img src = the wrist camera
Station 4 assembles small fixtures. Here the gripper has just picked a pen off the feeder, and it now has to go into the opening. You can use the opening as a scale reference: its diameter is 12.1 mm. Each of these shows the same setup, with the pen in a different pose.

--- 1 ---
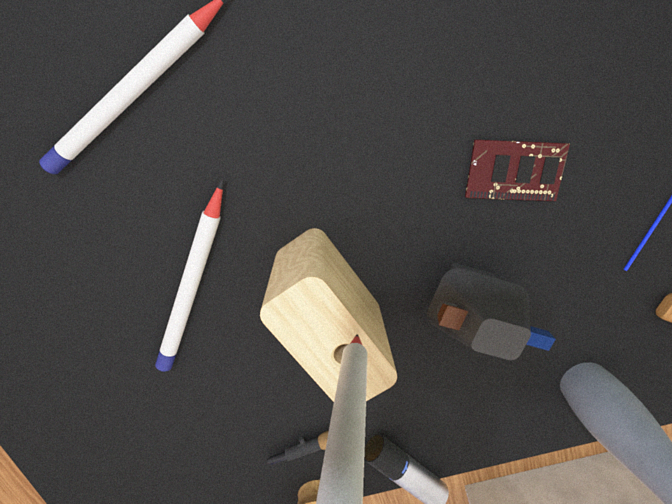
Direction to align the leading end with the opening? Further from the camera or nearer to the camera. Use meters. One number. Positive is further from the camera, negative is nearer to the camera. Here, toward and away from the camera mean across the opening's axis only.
0.0115
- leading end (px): (357, 335)
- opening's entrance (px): (346, 356)

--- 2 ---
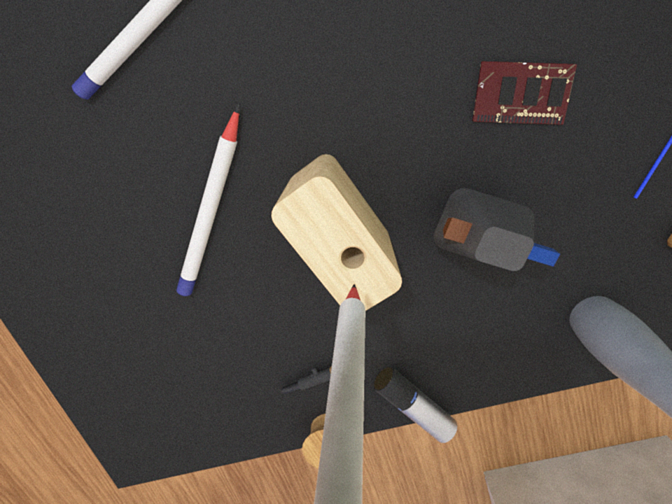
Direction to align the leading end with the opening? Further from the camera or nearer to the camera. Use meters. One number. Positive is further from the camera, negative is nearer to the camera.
-0.0024
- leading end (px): (354, 285)
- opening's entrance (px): (352, 258)

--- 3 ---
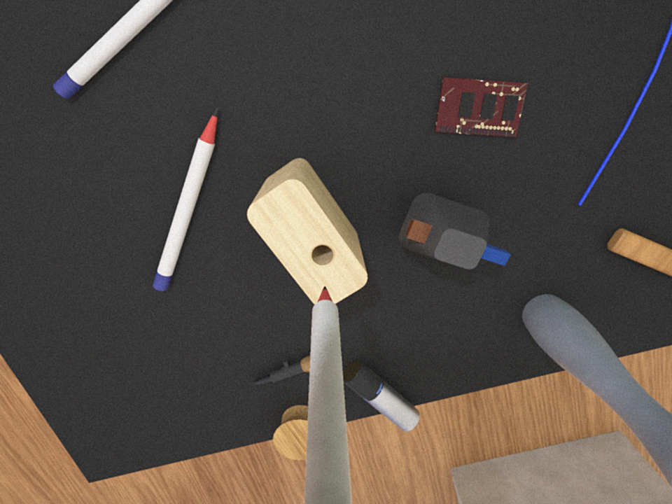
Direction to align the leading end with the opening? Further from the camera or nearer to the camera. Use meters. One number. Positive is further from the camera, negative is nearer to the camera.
0.0012
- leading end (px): (324, 287)
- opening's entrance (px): (322, 256)

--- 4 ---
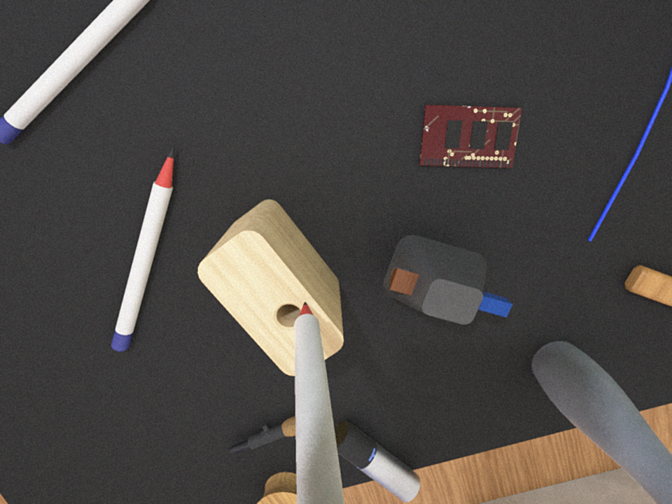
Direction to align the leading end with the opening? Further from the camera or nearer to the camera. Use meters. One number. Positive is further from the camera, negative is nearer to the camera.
0.0083
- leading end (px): (305, 302)
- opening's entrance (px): (288, 316)

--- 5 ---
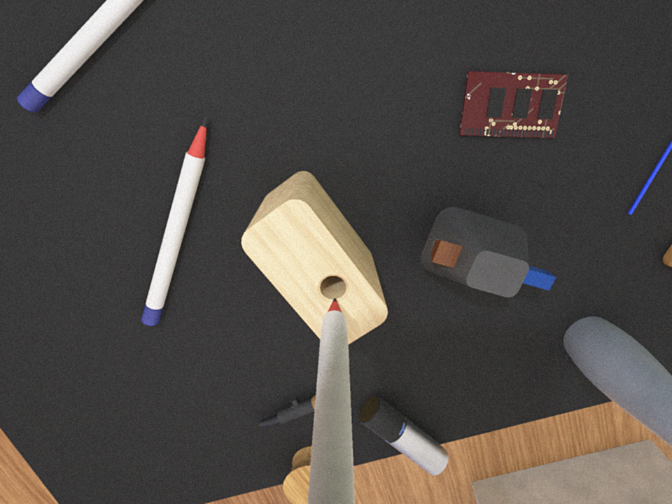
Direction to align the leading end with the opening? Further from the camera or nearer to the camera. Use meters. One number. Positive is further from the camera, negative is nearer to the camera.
-0.0050
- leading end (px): (334, 299)
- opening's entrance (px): (333, 288)
